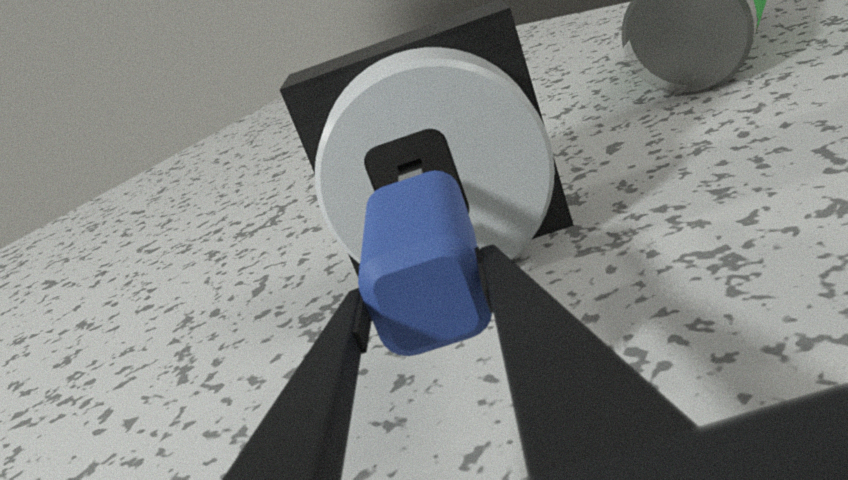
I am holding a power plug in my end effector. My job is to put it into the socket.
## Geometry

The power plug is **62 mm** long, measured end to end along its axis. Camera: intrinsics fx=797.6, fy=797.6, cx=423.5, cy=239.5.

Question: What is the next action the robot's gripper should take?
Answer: It's lined up and straight, so push it straight in.

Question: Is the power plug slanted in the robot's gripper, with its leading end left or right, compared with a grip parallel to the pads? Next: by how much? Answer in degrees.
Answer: 0 deg
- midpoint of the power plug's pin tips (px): (418, 196)
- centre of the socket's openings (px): (417, 186)
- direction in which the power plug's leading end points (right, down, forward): [-0.03, -0.38, 0.92]
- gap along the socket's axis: 8.3 mm
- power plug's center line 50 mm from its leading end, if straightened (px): (424, 277)
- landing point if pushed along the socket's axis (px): (418, 186)
